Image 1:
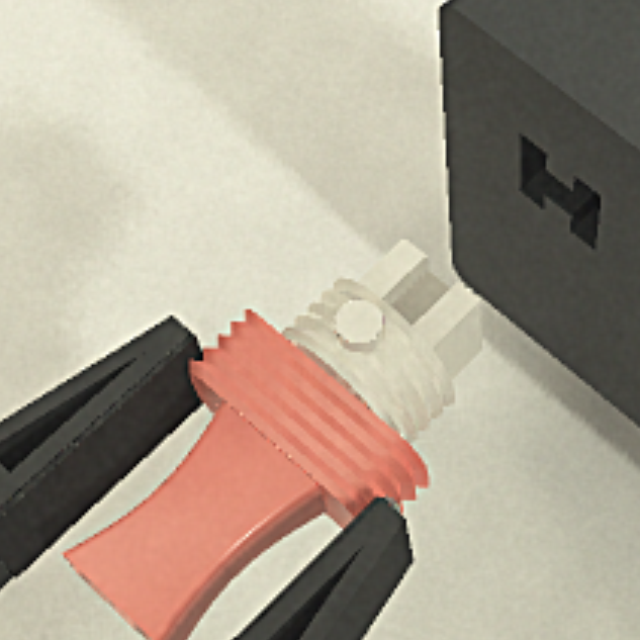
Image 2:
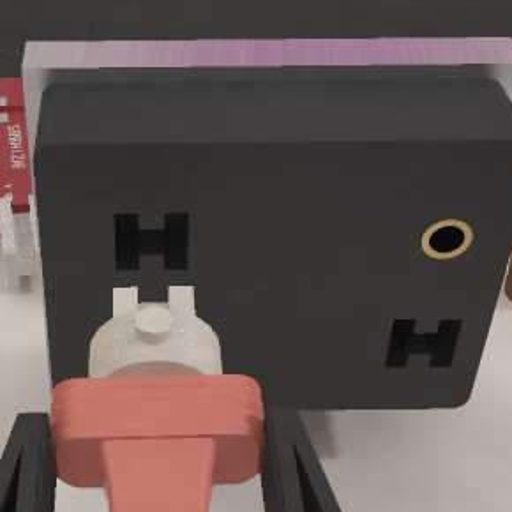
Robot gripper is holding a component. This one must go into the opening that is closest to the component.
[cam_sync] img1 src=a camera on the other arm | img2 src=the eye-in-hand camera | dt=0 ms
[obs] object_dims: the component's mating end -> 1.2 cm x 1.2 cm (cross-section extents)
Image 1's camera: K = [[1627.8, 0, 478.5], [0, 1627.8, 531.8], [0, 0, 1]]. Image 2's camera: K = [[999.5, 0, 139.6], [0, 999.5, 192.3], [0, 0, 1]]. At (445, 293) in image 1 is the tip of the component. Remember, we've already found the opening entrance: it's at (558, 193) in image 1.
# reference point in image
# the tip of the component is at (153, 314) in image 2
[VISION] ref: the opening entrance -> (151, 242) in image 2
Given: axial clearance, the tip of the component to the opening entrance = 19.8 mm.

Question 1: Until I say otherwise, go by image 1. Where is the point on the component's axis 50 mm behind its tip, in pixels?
(131, 595)
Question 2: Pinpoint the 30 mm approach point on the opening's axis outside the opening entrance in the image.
(386, 360)
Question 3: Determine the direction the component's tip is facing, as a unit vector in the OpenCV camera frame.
[0.68, -0.69, 0.24]
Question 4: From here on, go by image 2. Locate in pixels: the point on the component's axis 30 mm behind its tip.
(158, 474)
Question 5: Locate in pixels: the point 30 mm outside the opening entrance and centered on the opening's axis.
(155, 372)
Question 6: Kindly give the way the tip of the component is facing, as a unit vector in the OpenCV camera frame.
[-0.01, -0.60, 0.80]
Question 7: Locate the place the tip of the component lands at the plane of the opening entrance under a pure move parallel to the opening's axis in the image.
(151, 232)
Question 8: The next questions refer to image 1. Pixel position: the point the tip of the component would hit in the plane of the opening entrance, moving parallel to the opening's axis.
(559, 183)
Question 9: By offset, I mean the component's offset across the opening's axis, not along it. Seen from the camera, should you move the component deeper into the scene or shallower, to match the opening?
Deeper
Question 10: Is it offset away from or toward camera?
Toward
